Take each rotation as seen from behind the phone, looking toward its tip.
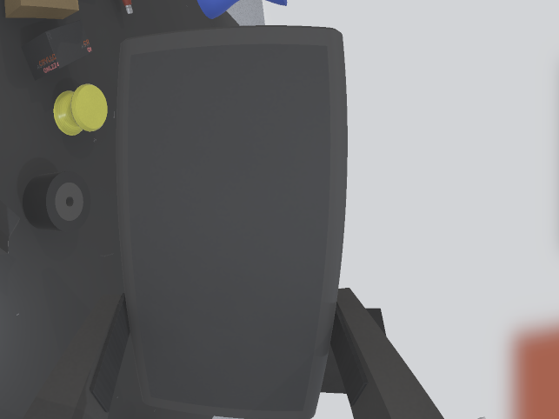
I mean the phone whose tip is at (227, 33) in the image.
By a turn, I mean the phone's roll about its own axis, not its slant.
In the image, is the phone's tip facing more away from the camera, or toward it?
away
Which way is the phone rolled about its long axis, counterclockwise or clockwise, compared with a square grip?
counterclockwise
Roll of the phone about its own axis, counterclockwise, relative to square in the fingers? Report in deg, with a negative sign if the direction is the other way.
8
